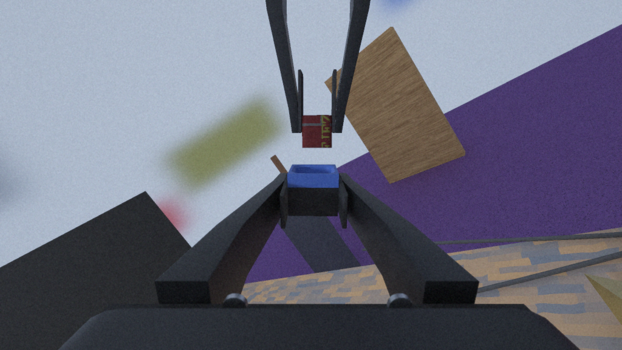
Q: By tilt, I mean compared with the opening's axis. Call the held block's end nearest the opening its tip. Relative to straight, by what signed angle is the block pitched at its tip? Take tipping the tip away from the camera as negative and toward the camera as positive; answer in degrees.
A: +8°
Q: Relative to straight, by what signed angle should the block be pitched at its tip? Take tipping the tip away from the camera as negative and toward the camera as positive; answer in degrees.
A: -8°
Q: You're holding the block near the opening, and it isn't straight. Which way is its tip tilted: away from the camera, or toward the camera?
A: toward
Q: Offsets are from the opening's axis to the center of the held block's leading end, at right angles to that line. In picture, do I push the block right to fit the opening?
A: No
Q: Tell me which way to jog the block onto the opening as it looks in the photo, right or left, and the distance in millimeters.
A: Left, 2.2 millimeters
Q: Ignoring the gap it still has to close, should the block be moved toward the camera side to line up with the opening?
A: Yes
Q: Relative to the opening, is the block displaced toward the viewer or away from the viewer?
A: Away from the viewer
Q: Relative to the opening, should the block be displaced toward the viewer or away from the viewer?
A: Toward the viewer
